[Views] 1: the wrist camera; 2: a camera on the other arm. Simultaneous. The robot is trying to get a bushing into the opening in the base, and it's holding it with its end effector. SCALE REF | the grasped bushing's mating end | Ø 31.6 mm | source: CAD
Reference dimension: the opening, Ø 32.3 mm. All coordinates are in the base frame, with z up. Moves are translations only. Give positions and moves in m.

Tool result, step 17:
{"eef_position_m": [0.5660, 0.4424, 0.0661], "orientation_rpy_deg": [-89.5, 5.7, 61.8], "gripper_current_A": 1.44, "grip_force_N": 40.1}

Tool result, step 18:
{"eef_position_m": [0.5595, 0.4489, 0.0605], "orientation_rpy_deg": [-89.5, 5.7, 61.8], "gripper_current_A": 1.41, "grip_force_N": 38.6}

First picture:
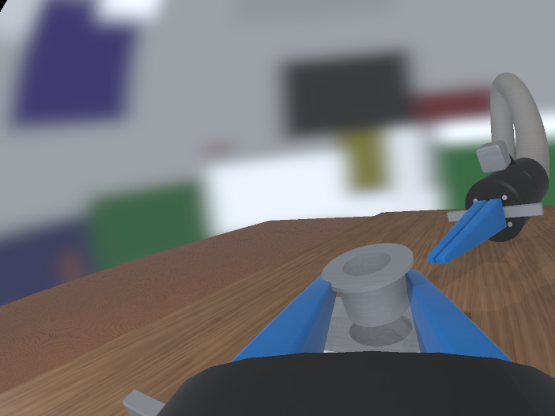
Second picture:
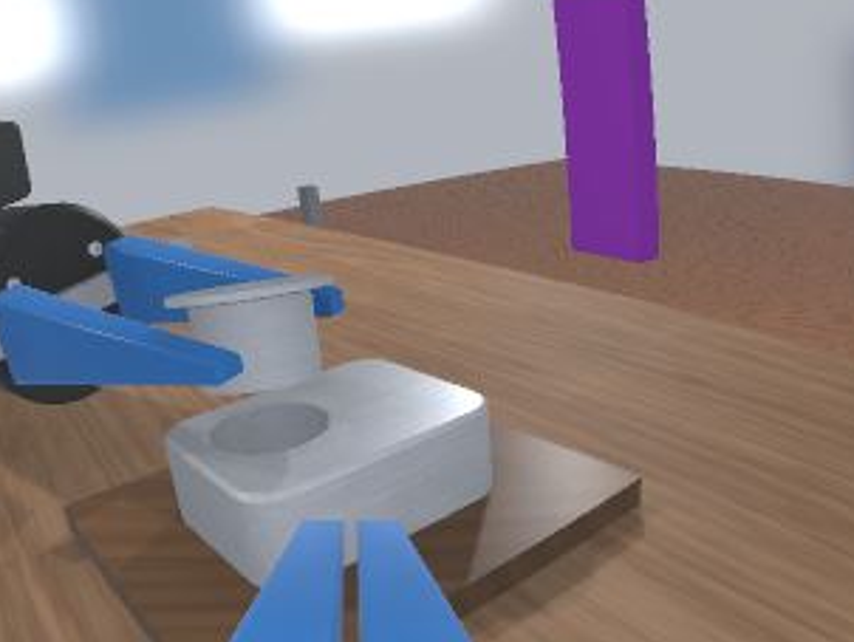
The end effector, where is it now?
[0.5595, 0.4489, 0.0605]
